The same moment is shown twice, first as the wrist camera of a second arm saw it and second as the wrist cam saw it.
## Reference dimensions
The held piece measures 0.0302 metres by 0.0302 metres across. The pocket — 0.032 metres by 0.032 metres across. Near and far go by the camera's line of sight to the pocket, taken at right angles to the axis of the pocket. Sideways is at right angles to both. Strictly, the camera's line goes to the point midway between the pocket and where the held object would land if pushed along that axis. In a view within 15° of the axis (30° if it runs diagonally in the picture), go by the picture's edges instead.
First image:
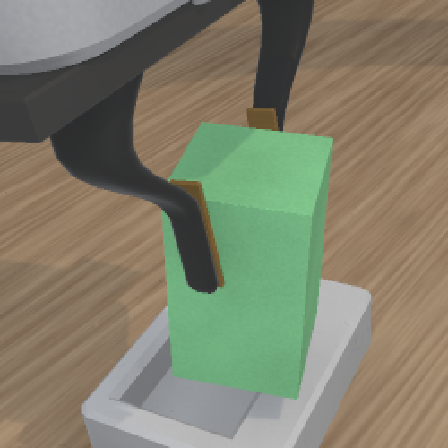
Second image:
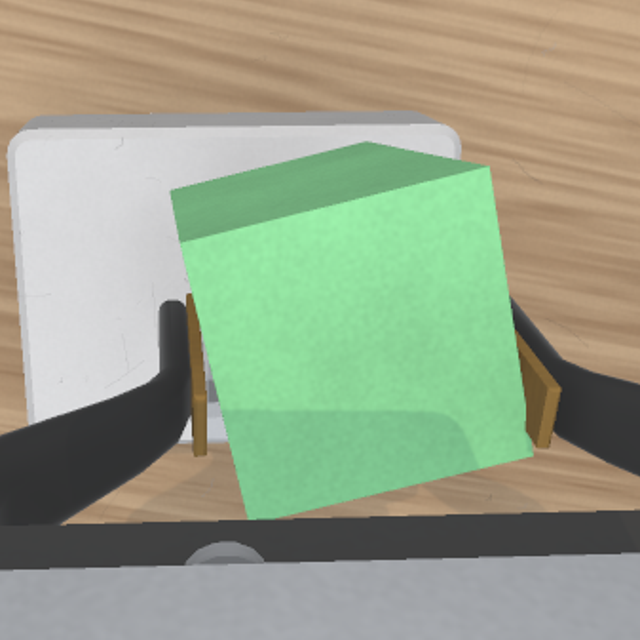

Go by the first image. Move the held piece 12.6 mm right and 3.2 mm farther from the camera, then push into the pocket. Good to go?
No. That move goes the wrong way. Tilt the held piece's tail end 5.0° left and 3.6° farther from the camera, pivoting on its tip. Twist it 12.9° clockwise, as seen from its tail end. Move the held piece 12.6 mm left and 3.2 mm farther from the camera. Then push it straight in.

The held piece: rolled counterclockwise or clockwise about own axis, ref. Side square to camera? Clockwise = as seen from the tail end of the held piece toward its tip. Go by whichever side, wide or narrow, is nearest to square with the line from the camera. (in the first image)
Clockwise

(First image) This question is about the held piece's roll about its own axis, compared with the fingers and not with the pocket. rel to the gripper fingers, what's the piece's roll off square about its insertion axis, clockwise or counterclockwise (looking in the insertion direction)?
counterclockwise

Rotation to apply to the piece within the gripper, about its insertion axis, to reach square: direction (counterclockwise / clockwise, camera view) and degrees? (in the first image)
clockwise, 13.0°
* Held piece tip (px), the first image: [248, 343]
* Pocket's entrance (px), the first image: [202, 368]
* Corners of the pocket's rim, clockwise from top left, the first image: [180, 316], [282, 344], [228, 431], [117, 394]
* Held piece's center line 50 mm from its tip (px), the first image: [251, 175]
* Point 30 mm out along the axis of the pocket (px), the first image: [187, 278]
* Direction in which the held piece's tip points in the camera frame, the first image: [-0.01, 0.80, 0.60]
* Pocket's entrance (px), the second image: [303, 318]
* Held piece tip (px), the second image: [288, 263]
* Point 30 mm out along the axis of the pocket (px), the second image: [336, 390]
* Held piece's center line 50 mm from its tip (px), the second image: [357, 346]
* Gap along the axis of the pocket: 9.5 mm
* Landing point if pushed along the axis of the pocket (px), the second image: [280, 247]
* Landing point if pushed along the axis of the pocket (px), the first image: [251, 370]
